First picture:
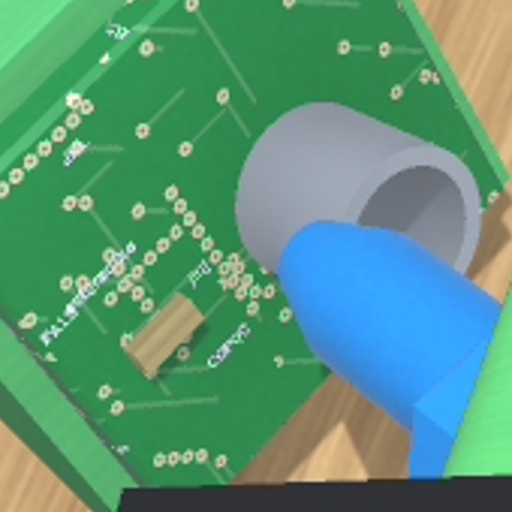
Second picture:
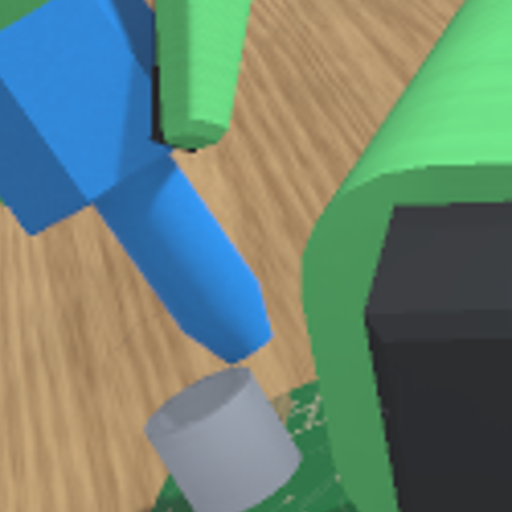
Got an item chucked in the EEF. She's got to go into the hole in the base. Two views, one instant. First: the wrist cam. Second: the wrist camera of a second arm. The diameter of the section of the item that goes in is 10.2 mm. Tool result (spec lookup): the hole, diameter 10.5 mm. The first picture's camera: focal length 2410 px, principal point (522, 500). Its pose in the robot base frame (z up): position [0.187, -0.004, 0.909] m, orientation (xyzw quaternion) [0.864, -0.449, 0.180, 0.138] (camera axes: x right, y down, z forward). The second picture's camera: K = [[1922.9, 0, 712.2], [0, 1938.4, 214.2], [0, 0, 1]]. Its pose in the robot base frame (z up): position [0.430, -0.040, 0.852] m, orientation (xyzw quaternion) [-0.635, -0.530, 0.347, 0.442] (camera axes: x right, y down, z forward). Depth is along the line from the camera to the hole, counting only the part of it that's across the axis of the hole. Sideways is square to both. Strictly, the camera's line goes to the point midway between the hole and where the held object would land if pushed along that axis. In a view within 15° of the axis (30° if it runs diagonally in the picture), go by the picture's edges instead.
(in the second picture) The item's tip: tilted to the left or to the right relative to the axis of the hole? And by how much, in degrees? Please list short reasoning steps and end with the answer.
Tip at (250, 349)
30 mm back along its center line: (98, 131)
If it were straight, that would be at (116, 125)
The difference has a component of 18.1 px to the left
At about 9.3 px/mm, that's 18.1 / 9.3 = 1.9 mm
Its tail end leans asin(1.9 / 30) = 4° that way, so its tip points to the right
Answer: 4° right
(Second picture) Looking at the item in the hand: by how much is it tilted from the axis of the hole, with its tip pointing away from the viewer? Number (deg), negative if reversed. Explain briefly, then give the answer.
If it were straight, the item would be seen about 73° from end-on
It's seen about 81° from end-on
Its tail end leans 81 - 73 = 8° away from the viewer, so its tip points toward the viewer
Answer: -8
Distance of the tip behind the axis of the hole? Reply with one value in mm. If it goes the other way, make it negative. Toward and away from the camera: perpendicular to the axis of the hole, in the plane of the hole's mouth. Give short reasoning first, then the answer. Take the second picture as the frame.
The second picture: tip at (250, 349), hole at (197, 401)
The first picture: tip at (312, 258), hole at (409, 237)
Let g be the gap along the axis, d the offset away from the second picture's camera, and s the offset to the right in the second picture
s ≈ 8.0 mm
In the second picture it looks 1.9 mm out along the axis: 0.95 g + 0.31 d - 0.01 s = 1.9
In the first picture it looks 4.1 mm across the axis (down is positive): 1.0 d - 0.03 s = 4.1
Solving: g = 0.7 mm, d = 4.3 mm
Answer: 4.3
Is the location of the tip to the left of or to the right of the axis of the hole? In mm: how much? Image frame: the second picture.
8.0 mm right
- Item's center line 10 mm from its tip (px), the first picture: (401, 326)
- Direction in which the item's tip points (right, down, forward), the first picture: [-0.63, -0.51, 0.58]
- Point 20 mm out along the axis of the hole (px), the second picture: (105, 251)
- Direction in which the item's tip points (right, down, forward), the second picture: [0.51, 0.82, 0.24]
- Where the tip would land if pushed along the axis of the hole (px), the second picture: (253, 354)
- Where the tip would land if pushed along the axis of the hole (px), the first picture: (307, 255)
